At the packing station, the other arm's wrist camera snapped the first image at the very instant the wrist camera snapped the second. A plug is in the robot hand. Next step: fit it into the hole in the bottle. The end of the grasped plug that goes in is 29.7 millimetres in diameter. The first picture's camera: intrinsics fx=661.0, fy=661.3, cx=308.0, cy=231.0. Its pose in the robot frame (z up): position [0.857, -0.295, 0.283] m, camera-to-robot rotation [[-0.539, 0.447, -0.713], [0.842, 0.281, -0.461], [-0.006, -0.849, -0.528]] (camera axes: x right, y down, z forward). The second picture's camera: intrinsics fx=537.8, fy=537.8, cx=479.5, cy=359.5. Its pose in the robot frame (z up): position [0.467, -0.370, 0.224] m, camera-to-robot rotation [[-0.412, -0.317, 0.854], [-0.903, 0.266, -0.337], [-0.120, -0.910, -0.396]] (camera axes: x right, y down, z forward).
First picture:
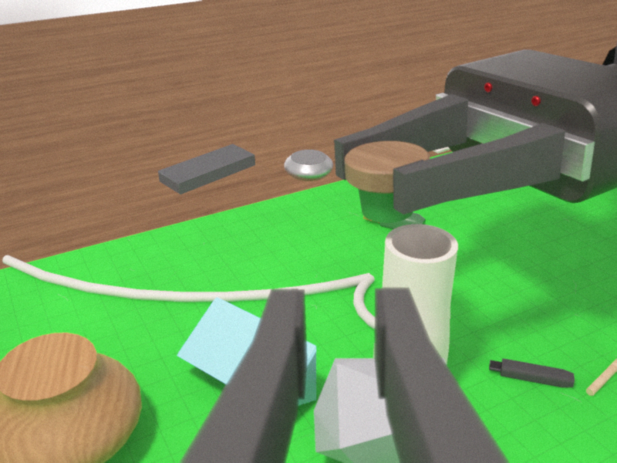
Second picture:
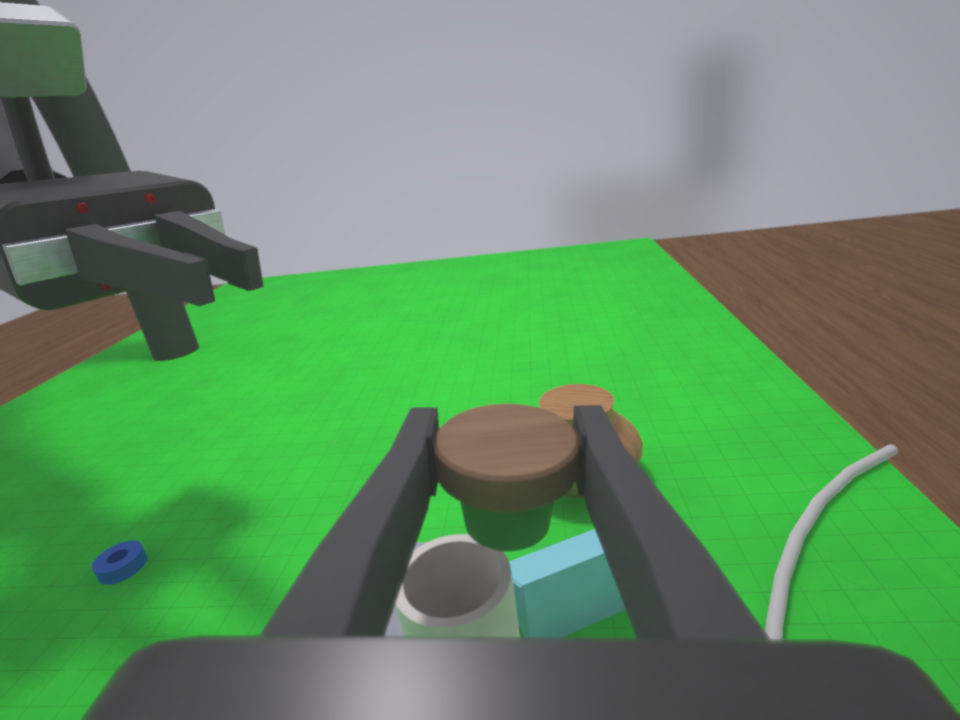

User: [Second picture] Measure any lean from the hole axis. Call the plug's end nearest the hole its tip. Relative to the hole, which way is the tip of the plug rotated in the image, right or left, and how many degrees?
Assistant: Left, 5 degrees

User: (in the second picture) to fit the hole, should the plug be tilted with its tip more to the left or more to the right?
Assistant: right

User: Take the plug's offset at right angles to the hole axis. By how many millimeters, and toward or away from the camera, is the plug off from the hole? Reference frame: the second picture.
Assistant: 6 mm away from the camera.

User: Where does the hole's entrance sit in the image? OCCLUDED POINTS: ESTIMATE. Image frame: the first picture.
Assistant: (421, 242)

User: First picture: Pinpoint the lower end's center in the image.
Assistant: (387, 211)

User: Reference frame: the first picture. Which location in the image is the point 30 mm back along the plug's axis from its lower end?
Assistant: (386, 156)

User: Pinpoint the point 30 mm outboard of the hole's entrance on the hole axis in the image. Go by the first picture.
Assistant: (426, 190)

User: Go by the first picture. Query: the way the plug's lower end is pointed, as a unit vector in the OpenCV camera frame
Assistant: [0.06, 0.88, 0.47]

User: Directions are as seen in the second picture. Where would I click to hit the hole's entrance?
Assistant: (452, 576)

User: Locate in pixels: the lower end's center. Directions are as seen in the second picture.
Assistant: (507, 521)

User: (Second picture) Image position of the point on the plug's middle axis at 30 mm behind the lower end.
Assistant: (505, 436)

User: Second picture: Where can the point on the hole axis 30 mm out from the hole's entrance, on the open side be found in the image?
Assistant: (437, 496)

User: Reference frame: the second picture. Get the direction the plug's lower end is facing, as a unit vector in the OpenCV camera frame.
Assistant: [0.03, 0.92, 0.39]

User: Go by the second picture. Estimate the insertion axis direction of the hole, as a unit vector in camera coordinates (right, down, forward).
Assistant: [0.12, 0.91, 0.40]

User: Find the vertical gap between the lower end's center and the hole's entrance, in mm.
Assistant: 12 mm

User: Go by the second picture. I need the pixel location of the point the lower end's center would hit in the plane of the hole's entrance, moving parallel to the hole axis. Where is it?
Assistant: (511, 551)

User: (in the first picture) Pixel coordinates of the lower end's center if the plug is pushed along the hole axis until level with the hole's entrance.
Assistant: (386, 231)
